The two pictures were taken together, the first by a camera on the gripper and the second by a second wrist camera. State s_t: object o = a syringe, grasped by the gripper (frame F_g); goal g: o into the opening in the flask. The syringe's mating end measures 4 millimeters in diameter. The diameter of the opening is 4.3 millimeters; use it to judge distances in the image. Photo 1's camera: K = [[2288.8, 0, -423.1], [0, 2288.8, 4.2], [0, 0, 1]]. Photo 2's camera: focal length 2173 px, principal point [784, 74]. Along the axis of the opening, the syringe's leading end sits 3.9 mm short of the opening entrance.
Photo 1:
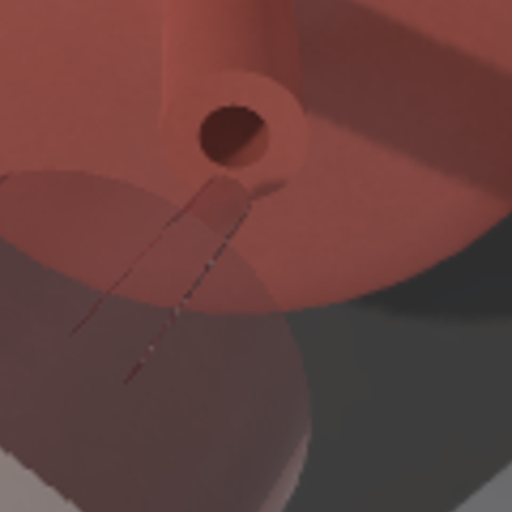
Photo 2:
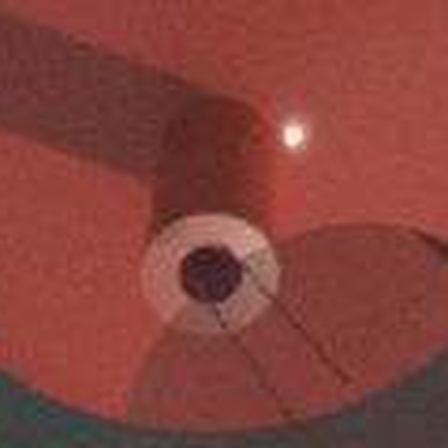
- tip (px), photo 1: [225, 199]
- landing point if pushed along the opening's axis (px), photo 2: [211, 239]
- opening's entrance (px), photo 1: [234, 137]
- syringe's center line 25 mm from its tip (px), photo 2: [336, 421]
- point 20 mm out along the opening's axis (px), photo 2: [199, 416]
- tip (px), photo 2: [209, 263]
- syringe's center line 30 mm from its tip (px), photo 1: [49, 421]
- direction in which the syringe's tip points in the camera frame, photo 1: [0.53, -0.31, 0.79]
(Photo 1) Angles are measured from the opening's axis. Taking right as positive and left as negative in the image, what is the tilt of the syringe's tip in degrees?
17.7°
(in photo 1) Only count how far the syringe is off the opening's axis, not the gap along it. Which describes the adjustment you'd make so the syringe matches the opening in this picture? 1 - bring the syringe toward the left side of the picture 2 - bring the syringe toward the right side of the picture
2
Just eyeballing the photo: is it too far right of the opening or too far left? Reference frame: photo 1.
It's too far left.
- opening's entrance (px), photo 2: [209, 275]
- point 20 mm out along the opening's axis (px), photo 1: [241, 282]
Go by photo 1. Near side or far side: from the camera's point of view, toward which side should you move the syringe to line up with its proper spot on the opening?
Near side
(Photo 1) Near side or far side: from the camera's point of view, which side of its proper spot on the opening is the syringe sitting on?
Far side
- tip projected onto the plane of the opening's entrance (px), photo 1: [224, 174]
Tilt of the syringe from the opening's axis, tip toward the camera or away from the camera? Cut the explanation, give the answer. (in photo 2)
away
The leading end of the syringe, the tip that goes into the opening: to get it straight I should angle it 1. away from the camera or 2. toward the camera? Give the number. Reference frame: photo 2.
2
